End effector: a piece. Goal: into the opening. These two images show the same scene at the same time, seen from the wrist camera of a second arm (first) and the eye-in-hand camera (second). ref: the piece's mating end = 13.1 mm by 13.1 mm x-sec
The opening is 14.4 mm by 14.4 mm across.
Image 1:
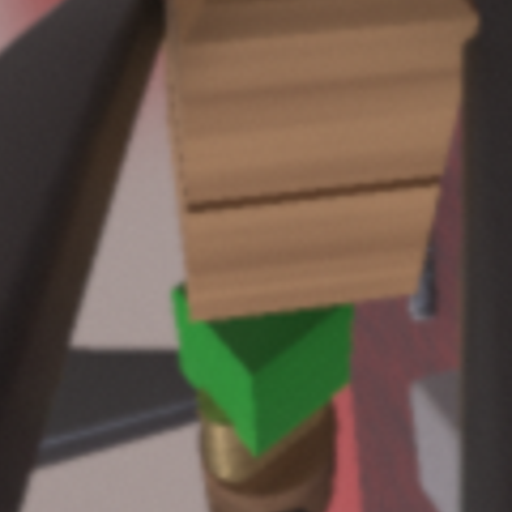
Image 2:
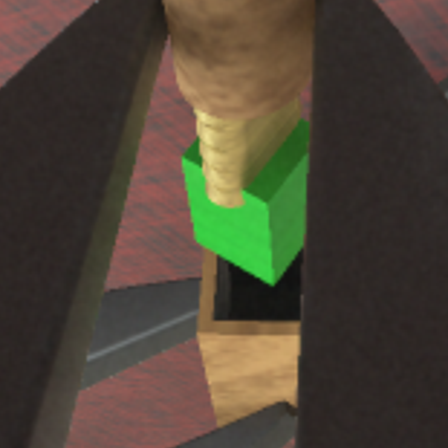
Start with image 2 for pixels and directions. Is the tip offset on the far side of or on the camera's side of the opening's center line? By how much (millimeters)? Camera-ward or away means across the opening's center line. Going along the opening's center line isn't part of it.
Camera's side, 2 mm
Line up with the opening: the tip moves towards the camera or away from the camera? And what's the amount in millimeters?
Away, 2 mm
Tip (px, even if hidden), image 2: (261, 231)
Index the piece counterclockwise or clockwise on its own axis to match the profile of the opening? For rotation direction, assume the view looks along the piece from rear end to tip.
Counterclockwise
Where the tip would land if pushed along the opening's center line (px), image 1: (266, 208)
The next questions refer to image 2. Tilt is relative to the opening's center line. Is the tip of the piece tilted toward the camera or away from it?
toward
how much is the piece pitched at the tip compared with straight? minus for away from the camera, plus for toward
+2°
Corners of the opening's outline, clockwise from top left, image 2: (223, 233), (313, 234), (311, 318), (216, 317)
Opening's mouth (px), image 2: (266, 274)
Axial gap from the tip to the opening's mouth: 18 mm
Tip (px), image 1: (261, 294)
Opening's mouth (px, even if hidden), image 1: (288, 207)
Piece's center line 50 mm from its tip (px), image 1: (270, 463)
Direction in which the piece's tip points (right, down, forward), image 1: [0.06, -0.53, -0.85]
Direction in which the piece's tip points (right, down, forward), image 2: [-0.01, 0.61, 0.79]
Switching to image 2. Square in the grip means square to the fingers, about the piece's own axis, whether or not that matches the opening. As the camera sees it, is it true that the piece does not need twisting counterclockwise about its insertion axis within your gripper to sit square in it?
No
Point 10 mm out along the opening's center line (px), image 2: (263, 245)
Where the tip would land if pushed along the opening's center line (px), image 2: (266, 286)
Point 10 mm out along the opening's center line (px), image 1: (285, 256)
